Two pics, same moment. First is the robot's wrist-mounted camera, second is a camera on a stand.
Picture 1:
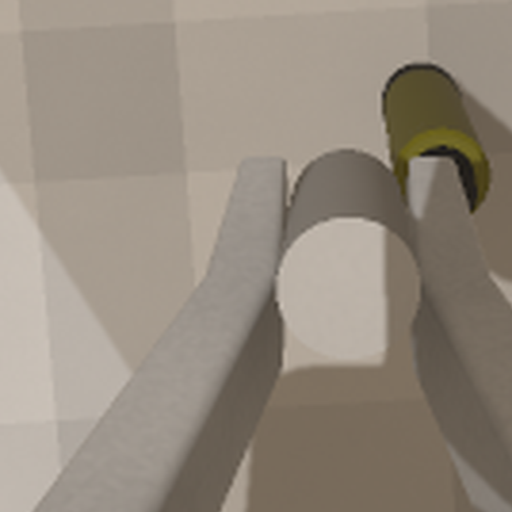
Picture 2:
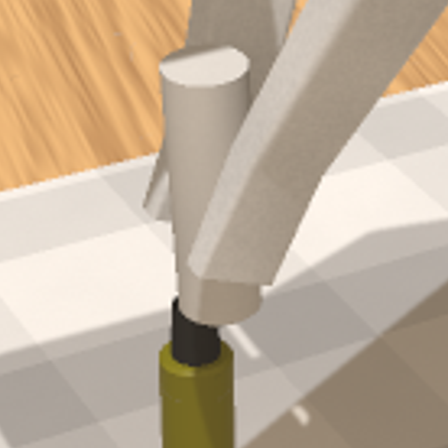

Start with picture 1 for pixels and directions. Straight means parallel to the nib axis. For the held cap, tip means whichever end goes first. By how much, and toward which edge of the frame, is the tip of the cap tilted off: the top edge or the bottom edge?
2° toward the bottom edge
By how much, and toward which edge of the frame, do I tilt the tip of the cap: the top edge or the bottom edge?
2° toward the top edge
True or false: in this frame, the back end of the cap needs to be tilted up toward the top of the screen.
False
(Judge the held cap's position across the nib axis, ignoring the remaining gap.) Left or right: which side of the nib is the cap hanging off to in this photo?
left
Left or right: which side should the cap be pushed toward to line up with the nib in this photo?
right
